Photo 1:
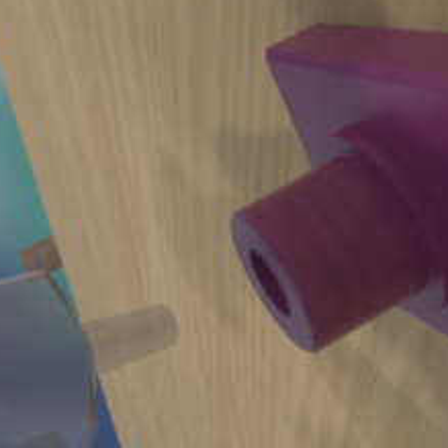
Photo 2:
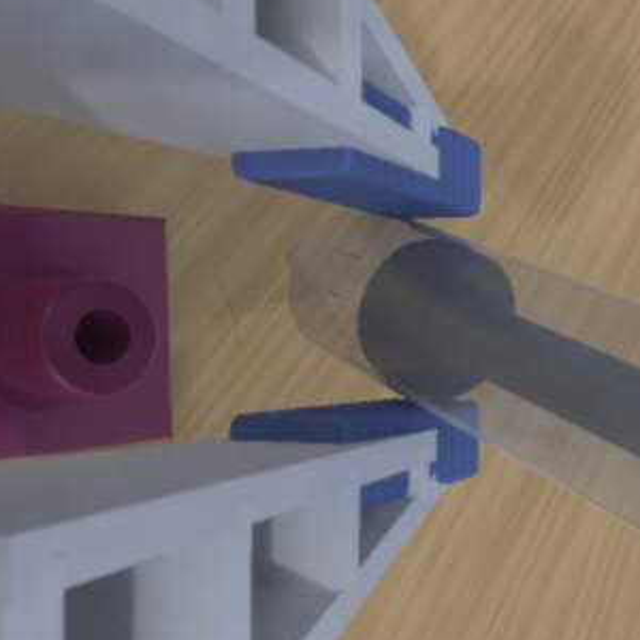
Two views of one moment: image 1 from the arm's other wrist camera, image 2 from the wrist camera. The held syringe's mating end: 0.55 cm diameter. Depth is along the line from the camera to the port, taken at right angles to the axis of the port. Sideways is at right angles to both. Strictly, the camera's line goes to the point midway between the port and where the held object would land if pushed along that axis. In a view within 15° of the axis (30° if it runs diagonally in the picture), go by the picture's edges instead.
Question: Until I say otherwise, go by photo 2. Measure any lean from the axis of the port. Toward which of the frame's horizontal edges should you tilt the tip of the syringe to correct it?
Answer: Toward the bottom edge
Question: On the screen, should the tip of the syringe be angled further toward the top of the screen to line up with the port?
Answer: No
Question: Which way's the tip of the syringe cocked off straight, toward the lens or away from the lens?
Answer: Away
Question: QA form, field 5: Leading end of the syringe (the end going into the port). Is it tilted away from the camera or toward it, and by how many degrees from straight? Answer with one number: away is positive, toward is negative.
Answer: 12°
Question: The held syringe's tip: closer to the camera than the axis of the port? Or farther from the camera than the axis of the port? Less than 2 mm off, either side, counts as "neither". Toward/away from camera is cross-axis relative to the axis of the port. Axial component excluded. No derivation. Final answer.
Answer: farther
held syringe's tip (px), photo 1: (168, 324)
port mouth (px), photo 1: (269, 282)
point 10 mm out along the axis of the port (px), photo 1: (172, 337)
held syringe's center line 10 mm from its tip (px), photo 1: (88, 349)
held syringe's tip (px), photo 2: (302, 255)
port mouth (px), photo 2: (103, 336)
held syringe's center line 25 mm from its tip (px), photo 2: (416, 308)
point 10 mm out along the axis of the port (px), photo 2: (159, 336)
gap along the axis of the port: 6 mm
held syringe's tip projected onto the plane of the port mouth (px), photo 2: (268, 257)
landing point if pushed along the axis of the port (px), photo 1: (217, 297)
